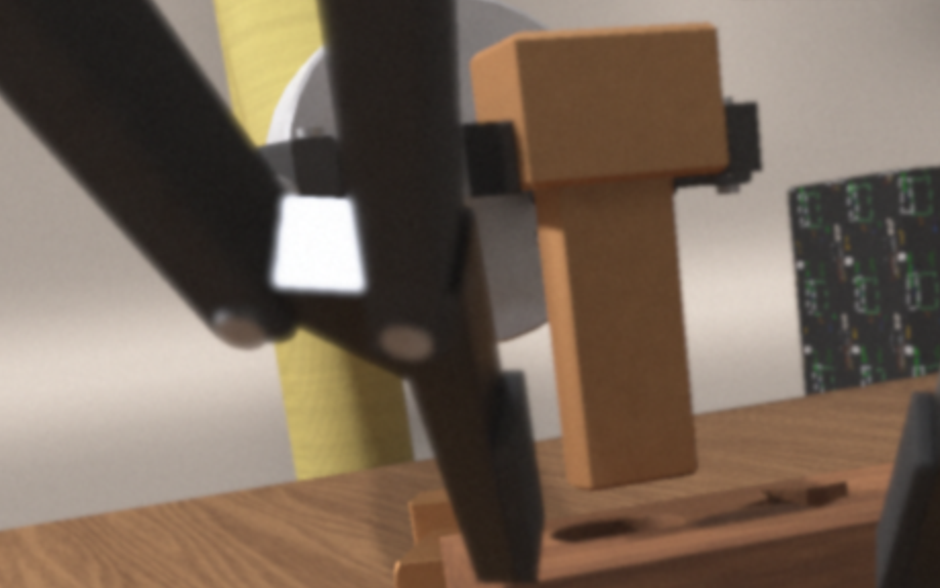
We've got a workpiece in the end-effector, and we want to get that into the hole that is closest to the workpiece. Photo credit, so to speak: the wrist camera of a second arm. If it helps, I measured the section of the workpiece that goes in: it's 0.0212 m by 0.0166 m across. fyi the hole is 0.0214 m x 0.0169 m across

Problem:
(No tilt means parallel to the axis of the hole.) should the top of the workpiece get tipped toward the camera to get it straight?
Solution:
no

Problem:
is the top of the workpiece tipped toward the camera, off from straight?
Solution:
yes

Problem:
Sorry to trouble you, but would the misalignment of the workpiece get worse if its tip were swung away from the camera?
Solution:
Yes

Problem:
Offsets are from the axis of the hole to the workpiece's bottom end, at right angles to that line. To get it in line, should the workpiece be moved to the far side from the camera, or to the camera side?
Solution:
To the far side from the camera, 3 mm.

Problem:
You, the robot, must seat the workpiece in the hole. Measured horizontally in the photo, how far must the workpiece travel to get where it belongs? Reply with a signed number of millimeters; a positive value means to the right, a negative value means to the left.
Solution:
-3 mm

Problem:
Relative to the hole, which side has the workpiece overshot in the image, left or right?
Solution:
Right
